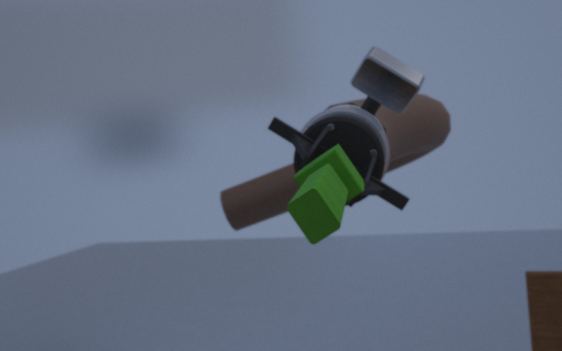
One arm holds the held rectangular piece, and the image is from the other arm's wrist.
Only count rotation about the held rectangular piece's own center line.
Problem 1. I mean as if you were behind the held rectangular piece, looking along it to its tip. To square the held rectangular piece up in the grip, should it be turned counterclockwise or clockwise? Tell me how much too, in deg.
Clockwise, 24°
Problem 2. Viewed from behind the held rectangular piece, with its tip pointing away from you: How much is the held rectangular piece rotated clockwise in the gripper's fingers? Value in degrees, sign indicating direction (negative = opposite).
-24
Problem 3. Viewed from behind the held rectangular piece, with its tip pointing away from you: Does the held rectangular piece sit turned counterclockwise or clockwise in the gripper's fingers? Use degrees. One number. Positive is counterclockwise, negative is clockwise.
24
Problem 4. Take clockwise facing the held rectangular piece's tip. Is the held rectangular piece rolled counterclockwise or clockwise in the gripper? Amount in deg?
Clockwise, 24°
